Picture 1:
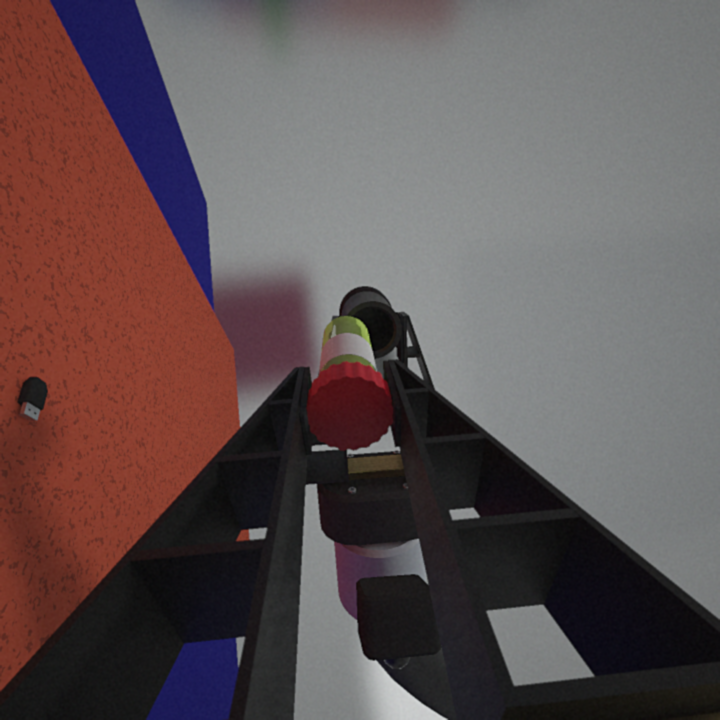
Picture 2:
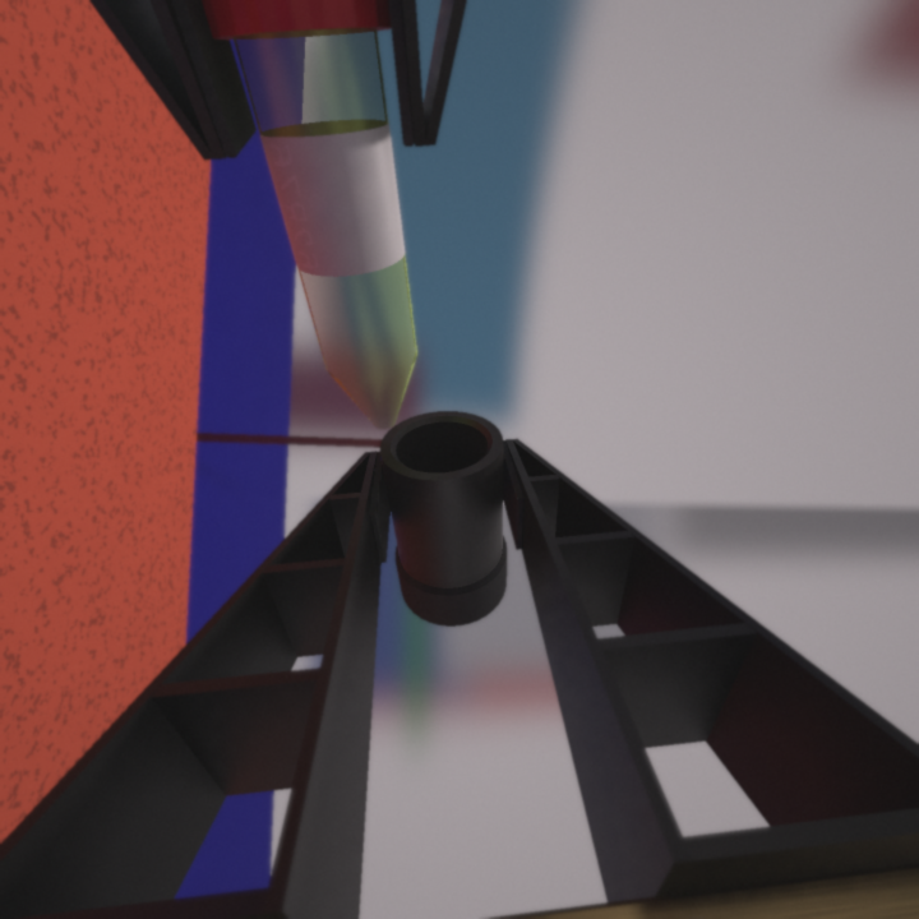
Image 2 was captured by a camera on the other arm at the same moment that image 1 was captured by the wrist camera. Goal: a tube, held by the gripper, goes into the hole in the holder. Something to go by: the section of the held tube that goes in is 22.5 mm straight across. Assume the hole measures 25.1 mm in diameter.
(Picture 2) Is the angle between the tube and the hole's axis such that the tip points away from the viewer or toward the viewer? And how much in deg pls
away, 6 deg

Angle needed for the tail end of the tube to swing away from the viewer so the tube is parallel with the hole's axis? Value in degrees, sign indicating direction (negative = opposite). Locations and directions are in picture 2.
6
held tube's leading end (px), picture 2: [384, 423]
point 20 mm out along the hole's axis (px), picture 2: [435, 373]
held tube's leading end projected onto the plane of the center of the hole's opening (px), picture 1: [344, 323]
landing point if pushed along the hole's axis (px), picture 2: [386, 435]
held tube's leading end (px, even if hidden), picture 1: [344, 324]

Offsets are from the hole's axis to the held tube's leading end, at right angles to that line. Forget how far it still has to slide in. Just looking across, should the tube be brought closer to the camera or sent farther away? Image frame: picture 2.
closer
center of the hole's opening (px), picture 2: [441, 441]

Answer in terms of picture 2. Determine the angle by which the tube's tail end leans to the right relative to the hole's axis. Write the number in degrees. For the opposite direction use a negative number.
-1
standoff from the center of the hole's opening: 4.1 mm
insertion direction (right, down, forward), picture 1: [-0.06, -0.32, 0.95]
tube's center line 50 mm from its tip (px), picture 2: [344, 225]
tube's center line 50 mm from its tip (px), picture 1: [347, 363]
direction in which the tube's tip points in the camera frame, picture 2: [0.05, 0.74, 0.67]
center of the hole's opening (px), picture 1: [372, 330]
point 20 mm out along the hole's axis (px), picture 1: [375, 340]
